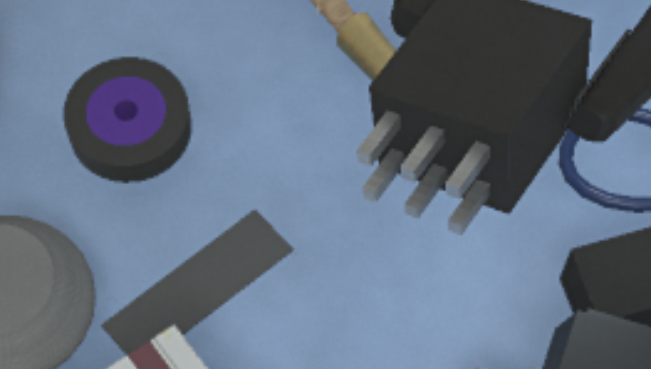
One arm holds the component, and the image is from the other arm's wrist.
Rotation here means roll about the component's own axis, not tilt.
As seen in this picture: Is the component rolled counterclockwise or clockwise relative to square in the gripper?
Counterclockwise
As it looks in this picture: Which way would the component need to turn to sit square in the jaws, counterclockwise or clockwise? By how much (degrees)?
Clockwise, 14.3°
